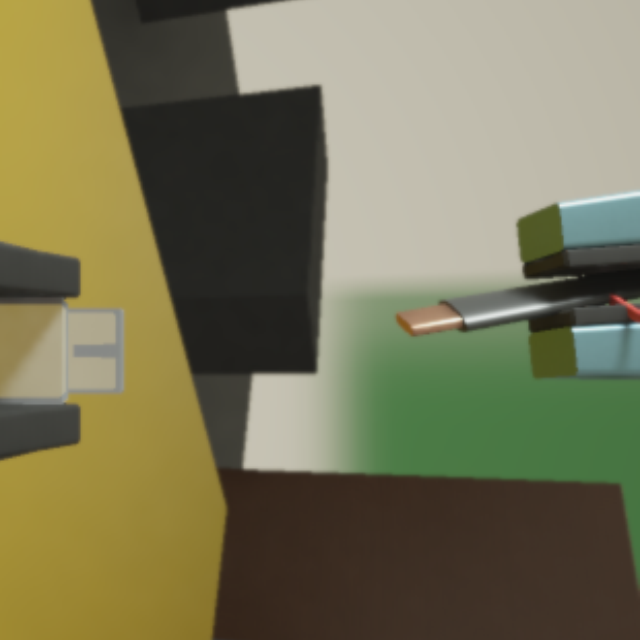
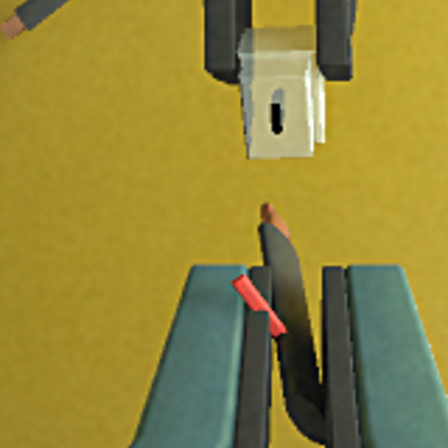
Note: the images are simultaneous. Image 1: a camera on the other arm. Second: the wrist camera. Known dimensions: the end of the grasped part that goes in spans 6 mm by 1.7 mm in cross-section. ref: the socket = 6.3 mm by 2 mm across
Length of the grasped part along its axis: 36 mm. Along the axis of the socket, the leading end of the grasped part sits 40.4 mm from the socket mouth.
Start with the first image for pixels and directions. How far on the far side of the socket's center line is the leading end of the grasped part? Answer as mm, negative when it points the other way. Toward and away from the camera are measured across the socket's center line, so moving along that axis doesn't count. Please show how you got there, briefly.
The first image: tip at [404, 324], socket at [119, 350]
The second image: tip at [274, 218], socket at [275, 119]
Let g be the gap along the axis, d the offset away from the first image's camera, and s the offset downward in the first image
s ≈ -3.8 mm
In the first image it looks 40.6 mm out along the axis: 1.0 g - 0.08 d = 40.6
In the second image it looks 13.2 mm out along the axis: 0.44 g + 0.86 d + 0.25 s = 13.2
Solving: g = 40.3 mm, d = -4.1 mm
Answer: -4.1
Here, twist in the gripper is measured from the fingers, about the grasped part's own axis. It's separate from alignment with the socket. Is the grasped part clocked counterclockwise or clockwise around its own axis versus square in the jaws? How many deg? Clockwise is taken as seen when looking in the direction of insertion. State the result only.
Counterclockwise, 31°
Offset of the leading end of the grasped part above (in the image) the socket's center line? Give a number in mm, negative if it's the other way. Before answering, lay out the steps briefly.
Tip at [404, 324], socket at [119, 350]
Gap along the axis ≈ 40.4 mm
Pushed straight in, it lands at [121, 325]
Its miss has a component of 25.8 px up in the image
Scale that way ≈ 6.7 px/mm
Offset = 25.8 / 6.7 = 3.9 mm
Answer: 3.9
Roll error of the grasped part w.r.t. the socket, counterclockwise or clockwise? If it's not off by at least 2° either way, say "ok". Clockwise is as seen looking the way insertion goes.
Counterclockwise
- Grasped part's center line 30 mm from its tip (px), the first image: [616, 286]
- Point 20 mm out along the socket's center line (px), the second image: [264, 173]
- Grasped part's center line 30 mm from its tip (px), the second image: [300, 376]
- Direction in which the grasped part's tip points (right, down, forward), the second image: [-0.11, -0.34, 0.93]
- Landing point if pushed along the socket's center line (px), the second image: [295, 97]
